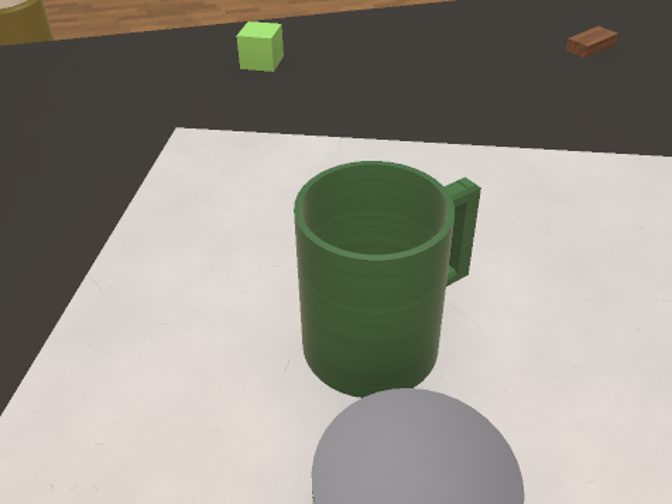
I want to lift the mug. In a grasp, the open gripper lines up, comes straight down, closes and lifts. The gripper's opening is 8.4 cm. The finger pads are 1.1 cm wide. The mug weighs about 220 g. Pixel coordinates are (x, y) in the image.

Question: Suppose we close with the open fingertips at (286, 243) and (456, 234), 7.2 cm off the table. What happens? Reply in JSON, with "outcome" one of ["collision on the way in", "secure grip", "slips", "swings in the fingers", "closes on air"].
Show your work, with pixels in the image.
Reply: Way in: clear.
The fingers overlap it by 2.3 cm from their tips.
Width at the pads: 7.3 cm
Once gripped, the pads press on it head-on.
Weight: about 220 g
Center of mass: (381, 283), 1.0 cm horizontally from the middle of where it's gripped
The pads can hold that.
Answer: {"outcome": "secure grip"}
